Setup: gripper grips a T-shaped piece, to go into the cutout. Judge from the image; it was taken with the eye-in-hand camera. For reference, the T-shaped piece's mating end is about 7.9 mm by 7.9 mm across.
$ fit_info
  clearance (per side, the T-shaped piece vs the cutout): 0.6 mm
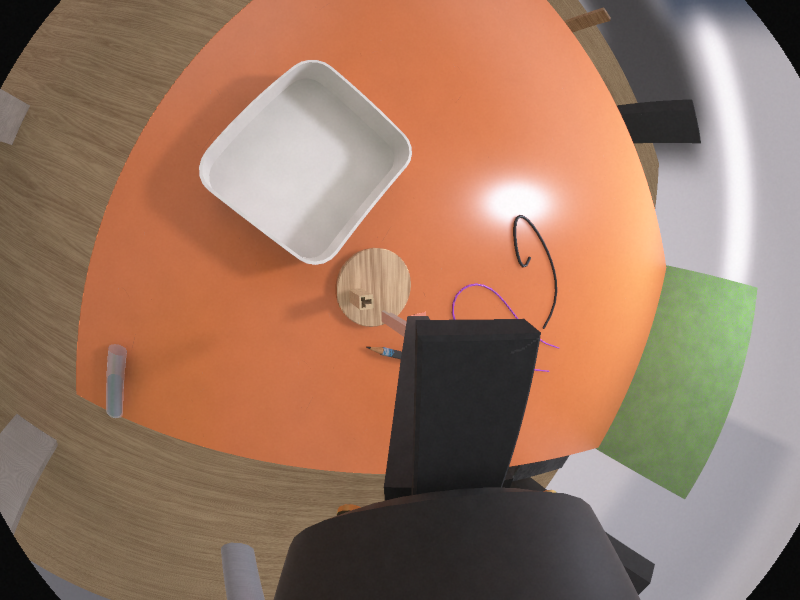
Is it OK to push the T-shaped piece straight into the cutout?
Yes. It's lined up and straight, so guide it straight in.
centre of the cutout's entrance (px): (366, 302)
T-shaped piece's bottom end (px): (386, 315)
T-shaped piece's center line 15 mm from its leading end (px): (395, 321)
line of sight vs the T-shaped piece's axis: 29.7°
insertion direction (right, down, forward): [-0.47, -0.22, 0.85]
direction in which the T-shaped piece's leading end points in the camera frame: [-0.47, -0.22, 0.86]
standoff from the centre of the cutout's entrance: 40.3 mm
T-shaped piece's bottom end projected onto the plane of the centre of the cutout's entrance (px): (366, 302)
